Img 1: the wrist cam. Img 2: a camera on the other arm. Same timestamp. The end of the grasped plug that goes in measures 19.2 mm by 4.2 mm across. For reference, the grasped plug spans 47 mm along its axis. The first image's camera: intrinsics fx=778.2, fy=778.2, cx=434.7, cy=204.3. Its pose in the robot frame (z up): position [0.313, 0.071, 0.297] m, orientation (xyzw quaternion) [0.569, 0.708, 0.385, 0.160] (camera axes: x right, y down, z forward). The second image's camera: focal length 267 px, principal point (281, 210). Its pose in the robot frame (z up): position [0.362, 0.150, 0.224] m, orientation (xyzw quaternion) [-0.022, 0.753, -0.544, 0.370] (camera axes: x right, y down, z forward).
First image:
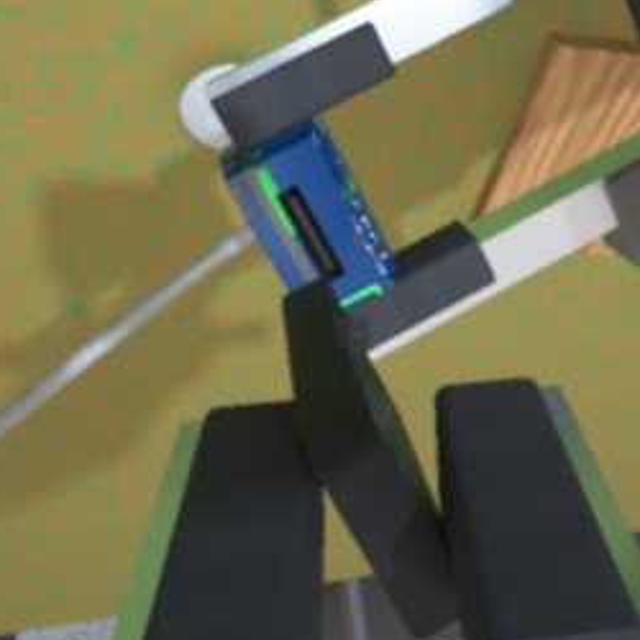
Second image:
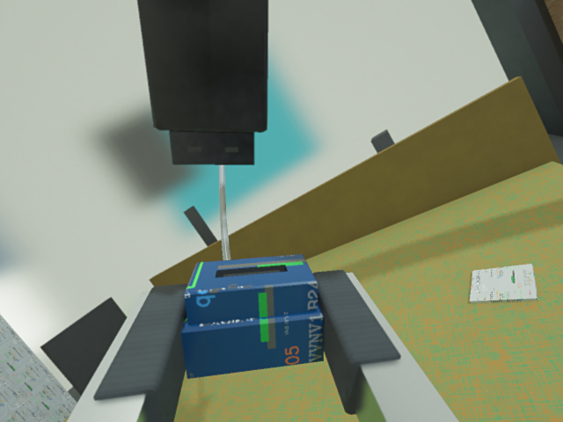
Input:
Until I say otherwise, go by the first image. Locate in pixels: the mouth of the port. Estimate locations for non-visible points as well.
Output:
(311, 235)
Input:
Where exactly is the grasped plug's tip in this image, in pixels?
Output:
(336, 340)
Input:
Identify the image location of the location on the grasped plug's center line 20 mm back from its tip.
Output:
(354, 400)
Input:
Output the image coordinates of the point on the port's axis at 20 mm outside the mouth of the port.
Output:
(312, 276)
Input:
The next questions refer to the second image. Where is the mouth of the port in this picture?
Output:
(251, 270)
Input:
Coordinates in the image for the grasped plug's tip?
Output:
(215, 163)
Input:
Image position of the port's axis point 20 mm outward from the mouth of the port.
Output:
(247, 200)
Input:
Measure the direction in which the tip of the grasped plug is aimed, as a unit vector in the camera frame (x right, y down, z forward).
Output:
[-0.03, 0.94, 0.34]
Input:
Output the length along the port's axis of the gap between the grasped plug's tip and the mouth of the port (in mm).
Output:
30
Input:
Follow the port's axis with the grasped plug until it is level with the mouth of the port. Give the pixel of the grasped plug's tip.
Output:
(224, 273)
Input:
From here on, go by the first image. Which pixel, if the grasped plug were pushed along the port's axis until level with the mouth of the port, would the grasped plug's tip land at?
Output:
(330, 268)
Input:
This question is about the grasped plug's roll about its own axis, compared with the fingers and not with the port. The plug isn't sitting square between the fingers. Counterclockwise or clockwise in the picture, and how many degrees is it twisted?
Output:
Counterclockwise, 21.9°
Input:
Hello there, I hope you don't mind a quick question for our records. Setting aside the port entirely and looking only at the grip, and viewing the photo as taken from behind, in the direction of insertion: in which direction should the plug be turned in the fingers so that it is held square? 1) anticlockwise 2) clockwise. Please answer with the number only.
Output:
2
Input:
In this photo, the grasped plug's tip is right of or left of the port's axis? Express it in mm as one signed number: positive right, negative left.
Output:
3
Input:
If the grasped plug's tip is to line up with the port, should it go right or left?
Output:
left
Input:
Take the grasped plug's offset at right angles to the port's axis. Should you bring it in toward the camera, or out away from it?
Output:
In toward the camera
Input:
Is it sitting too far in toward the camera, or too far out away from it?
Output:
Too far out away from it
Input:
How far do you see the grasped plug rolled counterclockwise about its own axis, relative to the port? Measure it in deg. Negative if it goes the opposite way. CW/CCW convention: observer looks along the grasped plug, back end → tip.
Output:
-1.1
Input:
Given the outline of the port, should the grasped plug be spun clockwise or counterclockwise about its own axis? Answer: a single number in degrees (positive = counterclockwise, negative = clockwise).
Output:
1.1
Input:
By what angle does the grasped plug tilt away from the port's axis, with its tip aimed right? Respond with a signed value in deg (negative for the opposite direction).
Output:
-4.3
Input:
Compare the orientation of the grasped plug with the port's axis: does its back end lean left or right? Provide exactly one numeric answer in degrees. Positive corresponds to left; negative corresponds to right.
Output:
-4.3
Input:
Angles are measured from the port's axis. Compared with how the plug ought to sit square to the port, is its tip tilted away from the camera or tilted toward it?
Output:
Away from the camera
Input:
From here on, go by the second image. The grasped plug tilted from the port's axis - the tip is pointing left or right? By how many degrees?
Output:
2.0° left
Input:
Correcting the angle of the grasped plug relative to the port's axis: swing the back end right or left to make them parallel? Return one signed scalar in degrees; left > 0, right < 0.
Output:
2.0
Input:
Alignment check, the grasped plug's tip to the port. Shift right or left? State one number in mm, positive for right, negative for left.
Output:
7
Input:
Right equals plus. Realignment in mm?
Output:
7 mm
